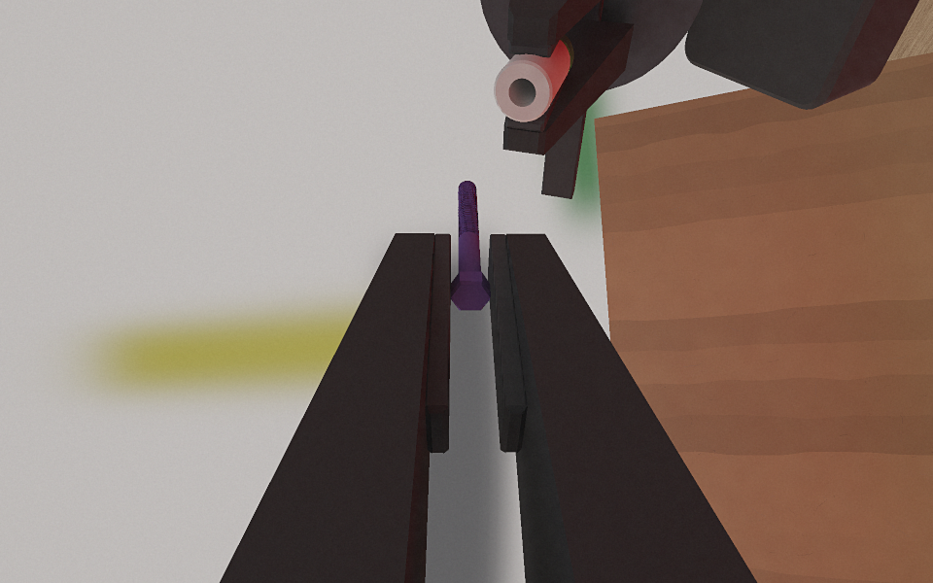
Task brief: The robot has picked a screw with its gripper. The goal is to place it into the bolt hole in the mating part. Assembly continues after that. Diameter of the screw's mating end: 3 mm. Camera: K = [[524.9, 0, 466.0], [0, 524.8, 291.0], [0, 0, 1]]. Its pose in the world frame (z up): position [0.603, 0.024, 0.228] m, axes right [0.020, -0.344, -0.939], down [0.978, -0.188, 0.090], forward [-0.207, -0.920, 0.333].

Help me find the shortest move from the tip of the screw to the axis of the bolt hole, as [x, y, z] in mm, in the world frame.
[-6.3, 7.8, -8.6]

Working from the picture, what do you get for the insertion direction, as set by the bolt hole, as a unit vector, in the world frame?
[-0.73, -0.68, -0.09]

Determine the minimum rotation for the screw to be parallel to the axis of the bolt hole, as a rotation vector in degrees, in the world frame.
[11, -13, 7]

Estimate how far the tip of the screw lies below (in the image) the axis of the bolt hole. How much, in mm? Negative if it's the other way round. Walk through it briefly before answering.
Tip at (467, 188), bolt hole at (522, 92)
Gap along the axis ≈ 11.5 mm
Pushed straight in, it lands at (486, 159)
Its miss has a component of 70.1 px toward the bottom of the picture
Scale that way ≈ 5.85 px/mm
Offset = 70.1 / 5.85 = 12.0 mm
Answer: 12.0

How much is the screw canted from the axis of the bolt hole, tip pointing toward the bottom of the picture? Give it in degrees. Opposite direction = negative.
-2

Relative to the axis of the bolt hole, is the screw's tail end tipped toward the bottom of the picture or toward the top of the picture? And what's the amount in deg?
Down, 2°

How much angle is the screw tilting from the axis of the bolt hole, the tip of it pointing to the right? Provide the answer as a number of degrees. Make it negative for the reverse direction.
-18

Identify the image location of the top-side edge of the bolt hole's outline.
(523, 78)

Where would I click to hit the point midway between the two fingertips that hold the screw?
(469, 254)

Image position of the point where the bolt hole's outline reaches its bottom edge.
(521, 106)

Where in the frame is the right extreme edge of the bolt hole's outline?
(535, 94)

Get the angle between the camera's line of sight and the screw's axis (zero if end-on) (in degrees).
29°

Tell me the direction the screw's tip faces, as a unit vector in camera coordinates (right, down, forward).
[-0.01, -0.64, 0.76]
